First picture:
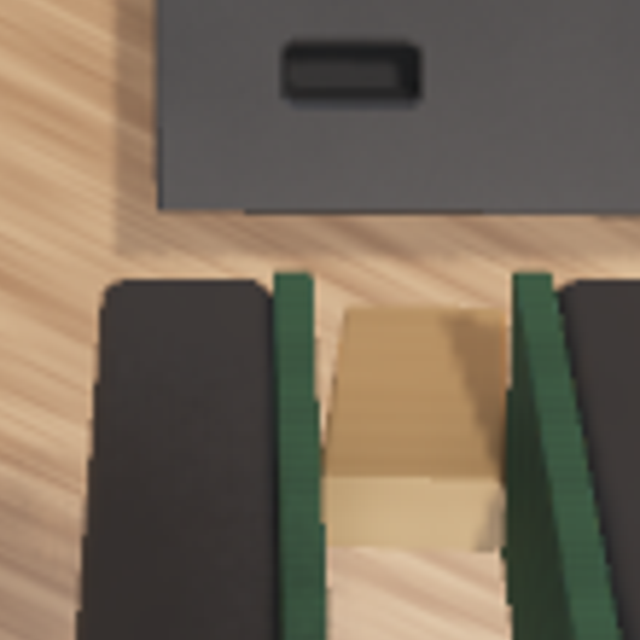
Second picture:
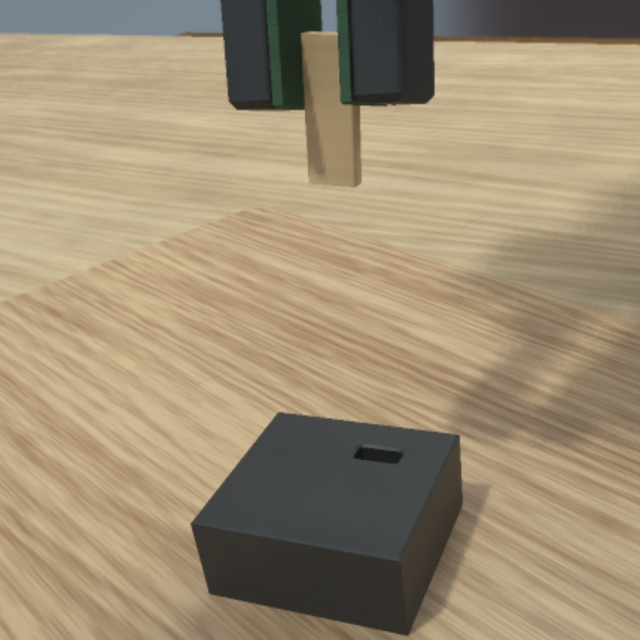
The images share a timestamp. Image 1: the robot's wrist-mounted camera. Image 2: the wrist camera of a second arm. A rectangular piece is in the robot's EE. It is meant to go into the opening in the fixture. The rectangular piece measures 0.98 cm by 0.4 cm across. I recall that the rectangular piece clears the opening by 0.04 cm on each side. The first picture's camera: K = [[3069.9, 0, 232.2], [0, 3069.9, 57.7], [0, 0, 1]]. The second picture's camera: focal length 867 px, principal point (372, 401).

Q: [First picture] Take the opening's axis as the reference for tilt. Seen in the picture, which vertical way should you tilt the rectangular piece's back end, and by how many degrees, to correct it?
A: Up, 4°
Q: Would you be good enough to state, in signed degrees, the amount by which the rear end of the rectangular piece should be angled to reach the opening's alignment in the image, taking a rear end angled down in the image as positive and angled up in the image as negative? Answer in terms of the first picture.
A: -4°
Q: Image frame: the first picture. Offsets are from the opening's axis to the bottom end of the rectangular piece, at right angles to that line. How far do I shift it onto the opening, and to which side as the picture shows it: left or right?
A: 4.5 mm to the left
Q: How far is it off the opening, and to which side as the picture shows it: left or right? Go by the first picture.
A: 4.5 mm to the right
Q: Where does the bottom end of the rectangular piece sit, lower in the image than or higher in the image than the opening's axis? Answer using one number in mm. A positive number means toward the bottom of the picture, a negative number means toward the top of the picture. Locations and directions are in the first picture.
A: +4.4
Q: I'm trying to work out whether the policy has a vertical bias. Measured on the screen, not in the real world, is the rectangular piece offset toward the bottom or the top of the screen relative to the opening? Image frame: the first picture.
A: Bottom
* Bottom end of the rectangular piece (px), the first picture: (424, 337)
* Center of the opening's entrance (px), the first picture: (352, 74)
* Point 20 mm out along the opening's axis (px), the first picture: (351, 126)
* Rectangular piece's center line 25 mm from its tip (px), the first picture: (410, 503)
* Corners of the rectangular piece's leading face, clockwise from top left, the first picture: (342, 304), (507, 308), (506, 370), (342, 366)
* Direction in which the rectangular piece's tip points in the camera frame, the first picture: [0.09, -0.26, 0.96]
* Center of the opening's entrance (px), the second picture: (377, 453)
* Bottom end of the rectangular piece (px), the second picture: (335, 182)
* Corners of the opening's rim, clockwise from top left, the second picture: (359, 444), (403, 450), (397, 463), (351, 456)
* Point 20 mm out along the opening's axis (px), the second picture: (369, 376)
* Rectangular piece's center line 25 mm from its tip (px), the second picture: (329, 41)
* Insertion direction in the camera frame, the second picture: [0.09, 0.84, 0.53]
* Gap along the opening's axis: 59.7 mm
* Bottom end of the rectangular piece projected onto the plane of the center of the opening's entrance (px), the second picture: (365, 439)
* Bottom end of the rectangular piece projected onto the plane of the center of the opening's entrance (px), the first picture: (408, 129)
